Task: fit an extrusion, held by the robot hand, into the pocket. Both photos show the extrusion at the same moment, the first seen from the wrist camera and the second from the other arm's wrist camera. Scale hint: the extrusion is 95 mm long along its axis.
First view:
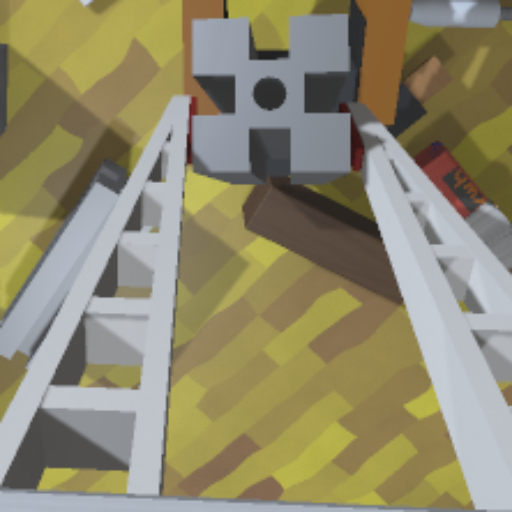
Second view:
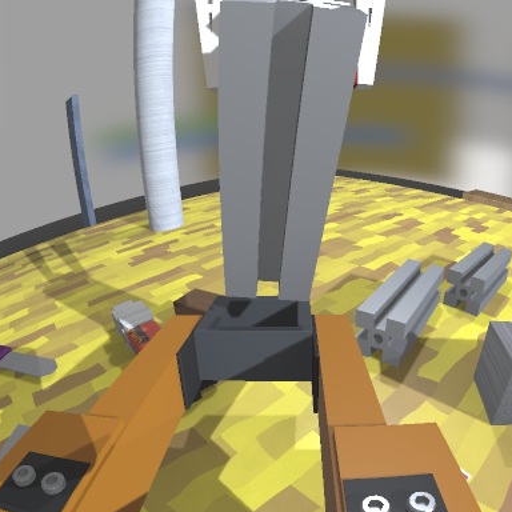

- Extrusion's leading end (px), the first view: (278, 138)
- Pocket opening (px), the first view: (285, 121)
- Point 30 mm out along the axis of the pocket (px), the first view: (294, 163)
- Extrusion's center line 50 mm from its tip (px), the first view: (274, 120)
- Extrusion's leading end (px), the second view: (269, 268)
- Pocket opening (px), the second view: (260, 312)
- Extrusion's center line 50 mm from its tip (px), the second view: (278, 152)
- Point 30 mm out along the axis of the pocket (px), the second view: (258, 239)
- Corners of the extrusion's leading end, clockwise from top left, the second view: (234, 240), (307, 245), (308, 301), (225, 296)
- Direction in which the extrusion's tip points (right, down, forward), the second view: [-0.11, 0.58, 0.81]
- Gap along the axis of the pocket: 0.0192 m
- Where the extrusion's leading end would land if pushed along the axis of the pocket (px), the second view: (270, 315)
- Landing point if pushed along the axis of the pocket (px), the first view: (273, 113)

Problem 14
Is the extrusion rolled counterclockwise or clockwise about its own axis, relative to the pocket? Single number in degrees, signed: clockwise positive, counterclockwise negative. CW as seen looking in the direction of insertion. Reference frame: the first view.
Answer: -2

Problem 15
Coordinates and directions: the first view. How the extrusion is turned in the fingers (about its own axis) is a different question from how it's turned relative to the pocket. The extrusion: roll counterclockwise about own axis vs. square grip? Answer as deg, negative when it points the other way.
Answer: 2

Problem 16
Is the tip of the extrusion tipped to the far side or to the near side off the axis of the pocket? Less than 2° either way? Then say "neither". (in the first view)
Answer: Far side

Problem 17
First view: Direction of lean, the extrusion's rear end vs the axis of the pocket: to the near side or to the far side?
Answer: Near side

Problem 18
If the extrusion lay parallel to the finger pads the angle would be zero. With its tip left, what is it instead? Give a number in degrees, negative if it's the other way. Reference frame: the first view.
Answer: -8

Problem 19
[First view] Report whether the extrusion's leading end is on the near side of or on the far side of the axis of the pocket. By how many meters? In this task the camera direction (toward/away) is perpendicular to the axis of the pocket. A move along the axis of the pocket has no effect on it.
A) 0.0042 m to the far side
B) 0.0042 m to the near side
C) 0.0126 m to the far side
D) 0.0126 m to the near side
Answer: B

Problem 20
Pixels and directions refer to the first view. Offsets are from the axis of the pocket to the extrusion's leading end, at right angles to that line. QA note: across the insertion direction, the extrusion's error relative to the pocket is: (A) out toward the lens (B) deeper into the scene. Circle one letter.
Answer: A

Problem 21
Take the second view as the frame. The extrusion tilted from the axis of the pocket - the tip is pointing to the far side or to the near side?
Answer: Far side
